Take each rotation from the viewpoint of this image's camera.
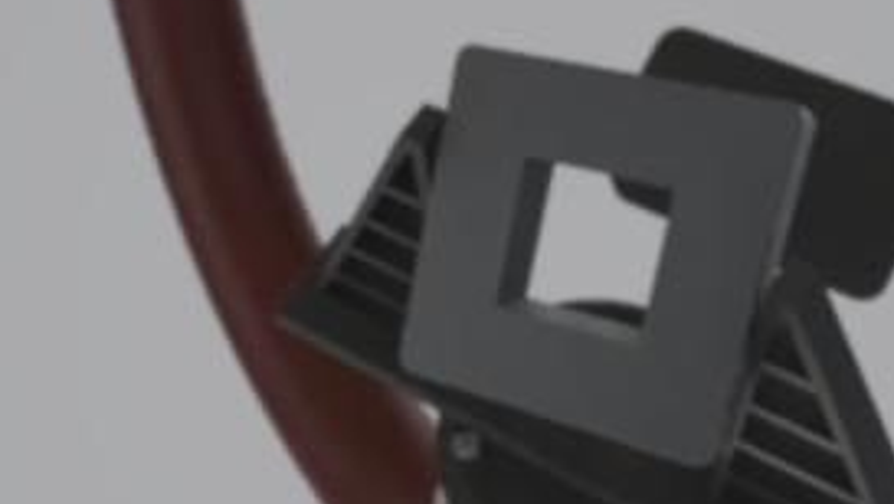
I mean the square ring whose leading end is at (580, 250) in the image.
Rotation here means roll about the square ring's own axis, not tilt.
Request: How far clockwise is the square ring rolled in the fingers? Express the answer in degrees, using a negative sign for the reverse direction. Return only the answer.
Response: -10
